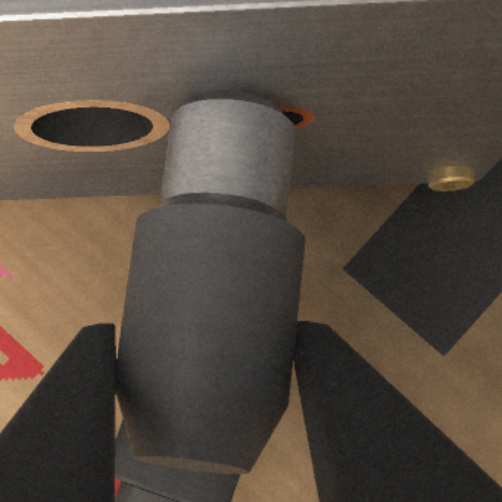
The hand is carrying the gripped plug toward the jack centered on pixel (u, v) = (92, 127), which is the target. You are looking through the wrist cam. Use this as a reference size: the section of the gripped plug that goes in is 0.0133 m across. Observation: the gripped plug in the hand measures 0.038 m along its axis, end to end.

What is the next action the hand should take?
Swing the gripped plug's back end 9° right and 5° away from the camera, pivoting on its tip. Shift the gripped plug 15.8 mm left and 7.1 mm away from the camera. Then push it straight in.
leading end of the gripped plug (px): x=234, y=110
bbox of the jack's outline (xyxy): [30, 106, 152, 146]
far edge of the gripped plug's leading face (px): x=231, y=127
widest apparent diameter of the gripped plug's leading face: 87 px
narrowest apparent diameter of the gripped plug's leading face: 37 px
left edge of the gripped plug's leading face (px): x=191, y=105
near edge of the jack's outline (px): x=87, y=106
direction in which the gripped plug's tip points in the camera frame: [0.13, -0.97, 0.22]
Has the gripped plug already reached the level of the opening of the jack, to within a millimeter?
yes
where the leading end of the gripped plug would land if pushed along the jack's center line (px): x=234, y=101
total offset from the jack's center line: 17.4 mm
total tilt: 10°
